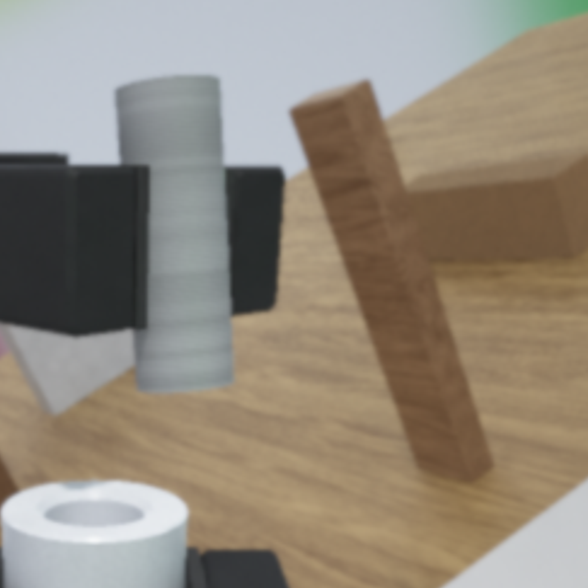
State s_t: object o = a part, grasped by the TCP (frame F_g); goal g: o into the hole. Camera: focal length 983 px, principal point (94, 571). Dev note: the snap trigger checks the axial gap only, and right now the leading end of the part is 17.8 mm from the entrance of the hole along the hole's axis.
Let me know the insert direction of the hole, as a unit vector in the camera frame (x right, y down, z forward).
[0.00, 0.93, 0.38]

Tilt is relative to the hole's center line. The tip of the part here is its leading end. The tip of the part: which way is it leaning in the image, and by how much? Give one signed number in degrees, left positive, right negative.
-5.3°

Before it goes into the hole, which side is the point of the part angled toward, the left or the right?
It's angled toward the right.

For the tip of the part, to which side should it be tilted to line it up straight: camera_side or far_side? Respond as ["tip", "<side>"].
["tip", "far_side"]

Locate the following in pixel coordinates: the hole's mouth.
(94, 507)

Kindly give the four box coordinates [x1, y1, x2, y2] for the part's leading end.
[136, 379, 234, 392]

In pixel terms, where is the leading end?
(185, 386)

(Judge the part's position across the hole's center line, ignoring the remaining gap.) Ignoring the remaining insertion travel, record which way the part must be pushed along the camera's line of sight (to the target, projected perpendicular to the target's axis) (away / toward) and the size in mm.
Toward, 9.9 mm

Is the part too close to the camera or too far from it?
Too far

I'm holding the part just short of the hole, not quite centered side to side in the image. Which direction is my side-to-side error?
Rightward.

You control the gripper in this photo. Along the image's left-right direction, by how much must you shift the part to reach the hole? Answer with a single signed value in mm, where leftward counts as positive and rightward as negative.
+14.4 mm

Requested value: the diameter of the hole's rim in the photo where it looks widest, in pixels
101

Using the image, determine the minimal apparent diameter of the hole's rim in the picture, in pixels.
32

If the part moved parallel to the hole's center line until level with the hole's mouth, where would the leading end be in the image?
(181, 490)

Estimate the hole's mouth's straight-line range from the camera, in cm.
15.9 cm

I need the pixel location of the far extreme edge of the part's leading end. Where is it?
(183, 380)

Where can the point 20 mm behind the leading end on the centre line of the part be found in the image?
(177, 257)

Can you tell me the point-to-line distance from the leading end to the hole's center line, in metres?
0.0175
